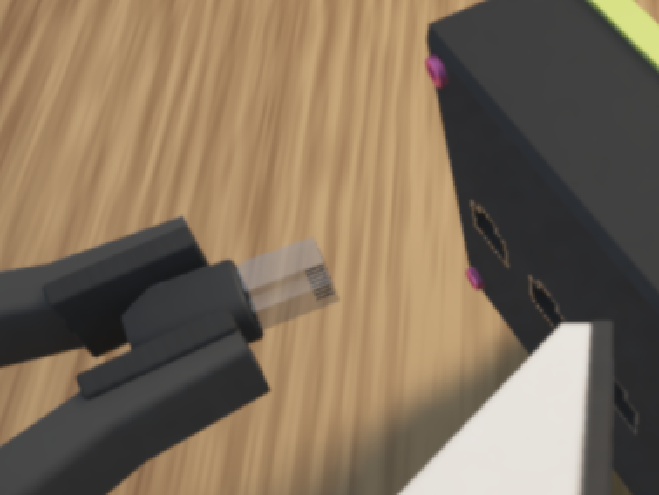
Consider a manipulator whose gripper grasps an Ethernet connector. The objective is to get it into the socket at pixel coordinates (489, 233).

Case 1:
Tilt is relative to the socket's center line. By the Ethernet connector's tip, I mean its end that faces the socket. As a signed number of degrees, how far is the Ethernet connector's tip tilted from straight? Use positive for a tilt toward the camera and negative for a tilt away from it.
+5°

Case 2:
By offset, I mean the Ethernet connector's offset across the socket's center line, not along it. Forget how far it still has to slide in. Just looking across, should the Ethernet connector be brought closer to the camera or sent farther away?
closer

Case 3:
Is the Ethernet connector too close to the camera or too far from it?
Too far

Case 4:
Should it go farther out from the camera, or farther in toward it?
Farther in toward the camera, 7 mm.

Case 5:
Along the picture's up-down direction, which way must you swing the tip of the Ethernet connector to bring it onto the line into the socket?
Upward

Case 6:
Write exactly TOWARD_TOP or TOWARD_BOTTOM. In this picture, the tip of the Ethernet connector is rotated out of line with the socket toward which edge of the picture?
TOWARD_BOTTOM

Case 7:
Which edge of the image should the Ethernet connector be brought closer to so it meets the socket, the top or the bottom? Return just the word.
bottom

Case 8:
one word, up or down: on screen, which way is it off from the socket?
up

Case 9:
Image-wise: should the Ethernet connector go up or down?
Down
